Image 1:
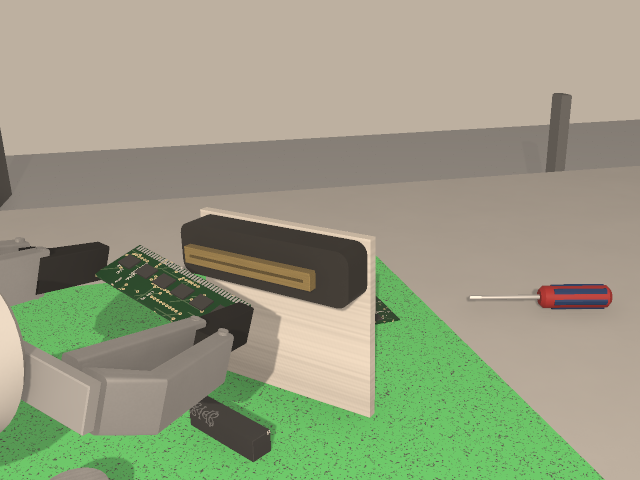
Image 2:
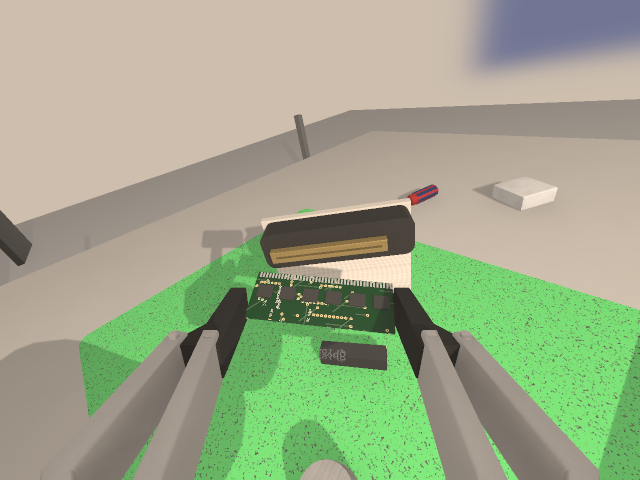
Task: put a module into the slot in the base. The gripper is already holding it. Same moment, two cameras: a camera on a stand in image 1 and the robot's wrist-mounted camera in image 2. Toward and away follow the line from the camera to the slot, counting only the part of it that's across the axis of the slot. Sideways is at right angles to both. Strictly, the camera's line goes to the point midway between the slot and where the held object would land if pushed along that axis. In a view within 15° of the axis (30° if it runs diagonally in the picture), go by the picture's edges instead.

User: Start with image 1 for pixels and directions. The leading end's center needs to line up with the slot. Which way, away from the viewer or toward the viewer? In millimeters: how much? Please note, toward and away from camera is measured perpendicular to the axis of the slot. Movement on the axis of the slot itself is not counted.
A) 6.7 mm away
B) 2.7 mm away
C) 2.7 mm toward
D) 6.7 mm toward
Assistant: A
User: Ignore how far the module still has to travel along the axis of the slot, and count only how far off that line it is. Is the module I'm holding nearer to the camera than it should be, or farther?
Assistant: It's nearer than it should be.
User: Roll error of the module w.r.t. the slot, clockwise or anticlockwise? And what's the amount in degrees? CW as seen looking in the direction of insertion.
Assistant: clockwise, 10°
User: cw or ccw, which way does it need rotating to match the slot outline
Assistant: ccw
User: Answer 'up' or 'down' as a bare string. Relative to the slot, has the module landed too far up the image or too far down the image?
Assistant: up
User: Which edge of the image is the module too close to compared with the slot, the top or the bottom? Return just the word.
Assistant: top
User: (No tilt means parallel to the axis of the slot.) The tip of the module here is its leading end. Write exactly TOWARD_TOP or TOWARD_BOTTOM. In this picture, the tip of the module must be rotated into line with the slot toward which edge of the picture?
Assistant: TOWARD_BOTTOM
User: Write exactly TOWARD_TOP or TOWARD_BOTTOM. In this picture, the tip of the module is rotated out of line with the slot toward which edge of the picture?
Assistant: TOWARD_TOP
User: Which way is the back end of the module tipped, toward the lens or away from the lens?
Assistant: Away from the lens
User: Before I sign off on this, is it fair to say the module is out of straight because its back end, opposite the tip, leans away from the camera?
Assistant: Yes
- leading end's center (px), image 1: [192, 273]
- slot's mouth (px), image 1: [243, 267]
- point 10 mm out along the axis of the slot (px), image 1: [232, 273]
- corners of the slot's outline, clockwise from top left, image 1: [191, 254], [300, 279], [300, 282], [191, 257]
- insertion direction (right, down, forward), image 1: [0.54, -0.29, 0.79]
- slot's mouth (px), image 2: [327, 252]
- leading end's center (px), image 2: [324, 277]
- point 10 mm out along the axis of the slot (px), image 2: [327, 260]
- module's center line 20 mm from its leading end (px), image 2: [320, 306]
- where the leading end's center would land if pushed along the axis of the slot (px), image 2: [326, 240]
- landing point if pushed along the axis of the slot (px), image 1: [243, 249]
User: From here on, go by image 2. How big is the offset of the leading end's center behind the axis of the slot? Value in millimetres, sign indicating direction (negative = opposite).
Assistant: -11.7
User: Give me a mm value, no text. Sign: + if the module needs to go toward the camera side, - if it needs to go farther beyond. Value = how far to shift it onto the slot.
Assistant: -11.7
